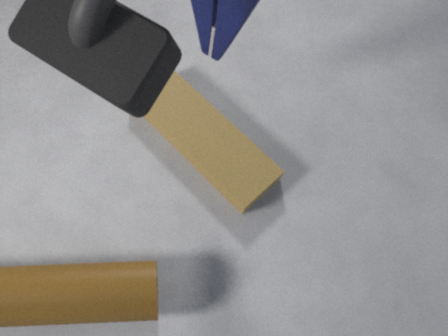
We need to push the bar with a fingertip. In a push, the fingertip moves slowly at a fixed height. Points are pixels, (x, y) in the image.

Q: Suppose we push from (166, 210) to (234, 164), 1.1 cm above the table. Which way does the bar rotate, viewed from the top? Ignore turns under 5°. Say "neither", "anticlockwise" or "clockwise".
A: anticlockwise

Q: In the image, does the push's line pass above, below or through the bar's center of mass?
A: Below it

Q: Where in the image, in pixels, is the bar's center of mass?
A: (203, 135)

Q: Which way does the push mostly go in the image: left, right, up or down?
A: right
